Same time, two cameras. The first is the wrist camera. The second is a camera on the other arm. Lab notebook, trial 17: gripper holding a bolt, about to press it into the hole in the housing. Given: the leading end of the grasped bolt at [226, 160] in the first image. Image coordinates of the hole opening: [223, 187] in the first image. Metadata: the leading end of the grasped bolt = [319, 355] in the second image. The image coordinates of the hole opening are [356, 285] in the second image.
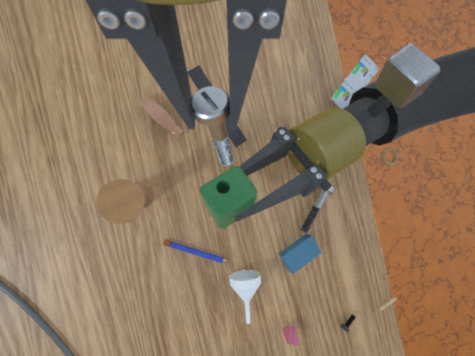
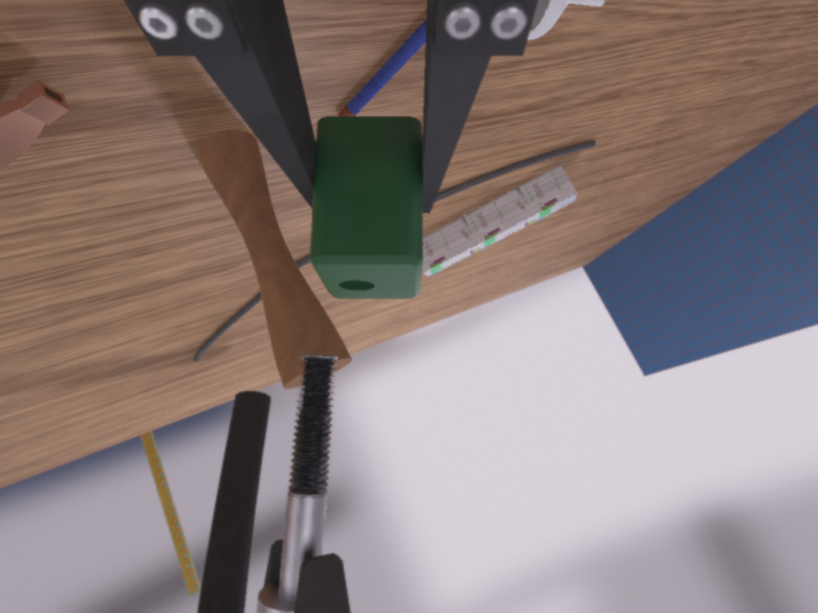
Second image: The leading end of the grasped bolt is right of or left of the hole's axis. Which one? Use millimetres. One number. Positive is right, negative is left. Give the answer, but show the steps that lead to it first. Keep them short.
Leading end at [319, 355], hole at [356, 285]
Gap along the axis ≈ 26.1 mm
Pushed straight in, it lands at [323, 275]
Its miss has a component of 33.9 px left
Scale that way ≈ 3.0 px/mm
Offset = 33.9 / 3.0 = 11.3 mm
Final answer: -11.3
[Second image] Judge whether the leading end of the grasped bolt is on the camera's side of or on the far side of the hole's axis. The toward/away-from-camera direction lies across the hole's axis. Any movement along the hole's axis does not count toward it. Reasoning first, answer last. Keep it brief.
The second image: leading end at [319, 355], hole at [356, 285]
The first image: leading end at [226, 160], hole at [223, 187]
Let g be the gap along the axis, d the offset away from the second image's camera, and s the offset to the right in the second image
s ≈ -11.3 mm
In the second image it looks 22.2 mm out along the axis: 0.96 g + 0.29 d + 0.01 s = 22.2
In the first image it looks 5.5 mm across the axis (right is positive): -0.95 d + 0.31 s = 5.5
Solving: g = 26.1 mm, d = -9.5 mm
Final answer: camera's side
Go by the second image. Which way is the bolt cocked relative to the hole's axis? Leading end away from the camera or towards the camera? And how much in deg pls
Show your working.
Leading end at [319, 355]
50 mm back along its center line: [304, 525]
If it were straight, that would be at [311, 529]
The difference has a component of 3.4 px away from the camera
At about 0.73 px/mm, that's 3.4 / 0.73 = 4.7 mm
Its back end leans asin(4.7 / 50) = 5° that way, so its leading end points towards the camera
Final answer: towards, 5°
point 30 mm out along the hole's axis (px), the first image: [221, 173]
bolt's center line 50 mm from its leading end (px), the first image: [217, 126]
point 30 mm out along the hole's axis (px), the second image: [354, 372]
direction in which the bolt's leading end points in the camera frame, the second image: [0.05, -0.99, 0.16]
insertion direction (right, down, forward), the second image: [0.00, -0.97, 0.25]
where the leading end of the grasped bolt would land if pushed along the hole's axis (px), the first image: [227, 172]
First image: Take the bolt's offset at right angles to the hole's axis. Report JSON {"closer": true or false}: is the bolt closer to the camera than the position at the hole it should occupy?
{"closer": false}
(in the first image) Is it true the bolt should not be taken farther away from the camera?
Yes
